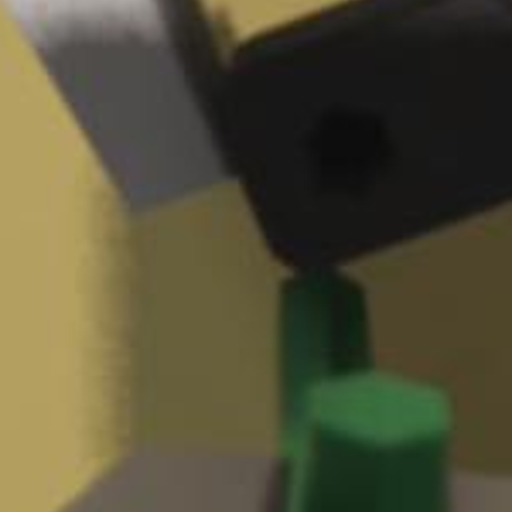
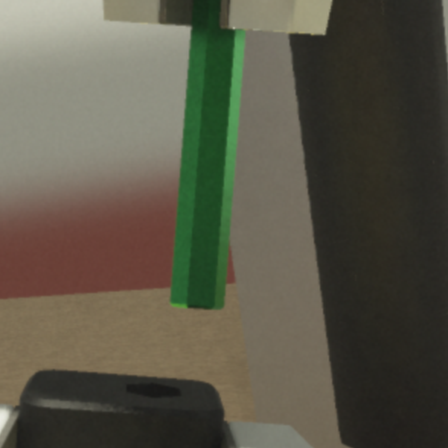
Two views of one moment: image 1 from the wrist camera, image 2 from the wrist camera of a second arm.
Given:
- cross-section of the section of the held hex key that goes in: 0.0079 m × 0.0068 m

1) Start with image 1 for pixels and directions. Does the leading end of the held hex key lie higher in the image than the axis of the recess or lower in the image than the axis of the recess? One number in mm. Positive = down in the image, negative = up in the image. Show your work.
Tip at [319, 305], recess at [348, 154]
Gap along the axis ≈ 10.4 mm
Pushed straight in, it lands at [323, 268]
Its miss has a component of 113.2 px down in the image
Scale that way ≈ 11.78 px/mm
Offset = 113.2 / 11.78 = 9.6 mm
So: 9.6
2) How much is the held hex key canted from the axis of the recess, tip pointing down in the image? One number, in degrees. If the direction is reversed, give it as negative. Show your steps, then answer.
Tip at [319, 305]
30 mm back along its center line: [330, 492]
If it were straight, that would be at [305, 441]
The difference has a component of 52.5 px down in the image
At about 14.46 px/mm, that's 52.5 / 14.46 = 3.6 mm
Its tail end leans asin(3.6 / 30) = 7° that way, so its tip points up in the image
So: -7
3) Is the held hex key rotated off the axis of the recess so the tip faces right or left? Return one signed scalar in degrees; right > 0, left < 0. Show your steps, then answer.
Tip at [319, 305]
30 mm back along its center line: [330, 492]
If it were straight, that would be at [305, 441]
The difference has a component of 24.0 px right
At about 15.43 px/mm, that's 24.0 / 15.43 = 1.6 mm
Its tail end leans asin(1.6 / 30) = 3° that way, so its tip points left
So: -3
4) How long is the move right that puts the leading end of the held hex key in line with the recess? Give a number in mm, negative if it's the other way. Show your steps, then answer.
Tip at [319, 305], recess at [348, 154]
Gap along the axis ≈ 10.4 mm
Pushed straight in, it lands at [323, 268]
Its miss has a component of 26.5 px left
Scale that way ≈ 12.18 px/mm
Offset = 26.5 / 12.18 = 2.2 mm
So: 2.2
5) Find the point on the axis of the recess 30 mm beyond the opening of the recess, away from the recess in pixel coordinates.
[340, 254]
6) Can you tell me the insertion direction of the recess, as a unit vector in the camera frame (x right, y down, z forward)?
[-0.03, -0.25, 0.97]
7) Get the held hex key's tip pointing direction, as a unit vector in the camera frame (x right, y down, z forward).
[-0.08, -0.36, 0.93]
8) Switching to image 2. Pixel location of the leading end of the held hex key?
[196, 308]
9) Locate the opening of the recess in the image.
[153, 390]
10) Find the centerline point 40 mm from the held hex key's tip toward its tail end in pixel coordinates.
[218, 30]
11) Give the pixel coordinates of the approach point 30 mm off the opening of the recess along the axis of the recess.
[172, 168]
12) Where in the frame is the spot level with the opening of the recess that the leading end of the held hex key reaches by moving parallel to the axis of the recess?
[190, 379]
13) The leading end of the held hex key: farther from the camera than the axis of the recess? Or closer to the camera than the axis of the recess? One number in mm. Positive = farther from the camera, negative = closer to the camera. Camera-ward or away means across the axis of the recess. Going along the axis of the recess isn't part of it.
8.5
